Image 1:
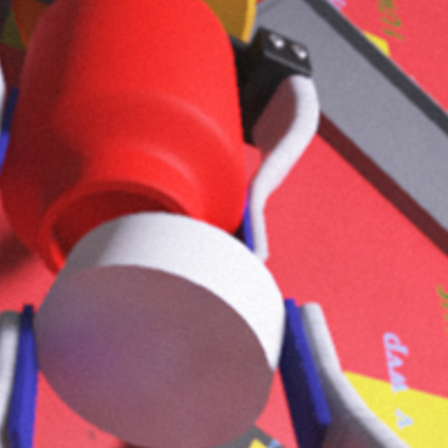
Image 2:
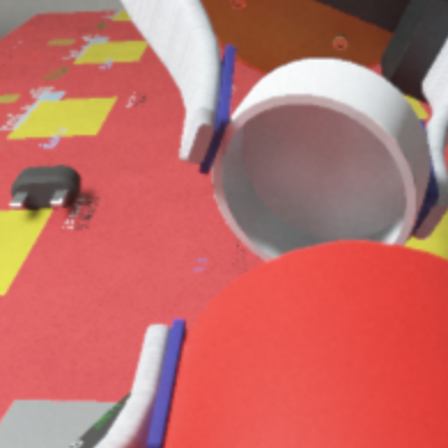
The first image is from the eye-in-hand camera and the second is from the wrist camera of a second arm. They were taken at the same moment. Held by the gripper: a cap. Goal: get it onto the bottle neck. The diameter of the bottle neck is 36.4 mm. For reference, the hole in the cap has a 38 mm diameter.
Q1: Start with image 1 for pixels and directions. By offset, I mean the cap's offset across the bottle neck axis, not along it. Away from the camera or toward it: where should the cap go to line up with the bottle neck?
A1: Away from it
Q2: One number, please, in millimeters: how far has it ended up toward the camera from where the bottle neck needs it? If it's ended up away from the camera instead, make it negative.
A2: +7.4 mm
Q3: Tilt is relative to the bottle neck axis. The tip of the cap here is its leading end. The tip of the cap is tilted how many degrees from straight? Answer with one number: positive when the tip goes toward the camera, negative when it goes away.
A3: -6.9°
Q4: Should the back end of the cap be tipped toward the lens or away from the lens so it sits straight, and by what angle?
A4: Away from the lens, 6.9°
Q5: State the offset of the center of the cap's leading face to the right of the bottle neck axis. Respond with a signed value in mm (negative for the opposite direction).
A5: 10.5
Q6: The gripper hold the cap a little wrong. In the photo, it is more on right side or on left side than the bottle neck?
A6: Right side
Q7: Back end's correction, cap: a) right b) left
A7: a
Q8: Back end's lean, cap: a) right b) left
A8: b
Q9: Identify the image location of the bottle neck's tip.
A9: (118, 246)
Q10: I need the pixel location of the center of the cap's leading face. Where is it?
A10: (169, 312)
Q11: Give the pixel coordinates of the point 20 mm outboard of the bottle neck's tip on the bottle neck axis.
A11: (114, 313)
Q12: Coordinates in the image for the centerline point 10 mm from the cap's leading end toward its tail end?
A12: (155, 347)
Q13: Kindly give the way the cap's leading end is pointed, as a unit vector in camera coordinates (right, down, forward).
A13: [0.27, -0.65, 0.71]
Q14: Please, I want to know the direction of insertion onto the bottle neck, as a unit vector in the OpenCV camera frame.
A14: [0.03, -0.76, 0.64]
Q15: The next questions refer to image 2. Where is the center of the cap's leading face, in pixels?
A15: (311, 195)
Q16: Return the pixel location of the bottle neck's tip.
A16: (349, 321)
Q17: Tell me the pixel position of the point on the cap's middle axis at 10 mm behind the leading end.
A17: (324, 170)
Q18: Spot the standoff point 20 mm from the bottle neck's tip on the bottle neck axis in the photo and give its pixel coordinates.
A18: (345, 258)
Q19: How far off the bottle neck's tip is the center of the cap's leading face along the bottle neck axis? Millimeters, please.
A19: 26.3 mm
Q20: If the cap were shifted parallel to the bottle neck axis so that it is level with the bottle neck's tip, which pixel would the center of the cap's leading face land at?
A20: (311, 274)
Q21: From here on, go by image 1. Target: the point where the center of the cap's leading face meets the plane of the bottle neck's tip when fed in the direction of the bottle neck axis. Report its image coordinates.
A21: (169, 221)
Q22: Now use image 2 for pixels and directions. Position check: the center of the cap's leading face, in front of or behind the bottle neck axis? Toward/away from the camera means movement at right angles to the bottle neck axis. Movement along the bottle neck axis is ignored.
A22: in front
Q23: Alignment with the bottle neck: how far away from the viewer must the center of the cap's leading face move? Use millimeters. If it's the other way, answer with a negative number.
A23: 11.1
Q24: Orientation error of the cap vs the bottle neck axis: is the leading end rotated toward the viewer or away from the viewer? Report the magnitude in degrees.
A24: 0.2° away
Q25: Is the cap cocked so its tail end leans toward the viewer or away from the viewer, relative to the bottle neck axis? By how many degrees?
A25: 0.2° toward
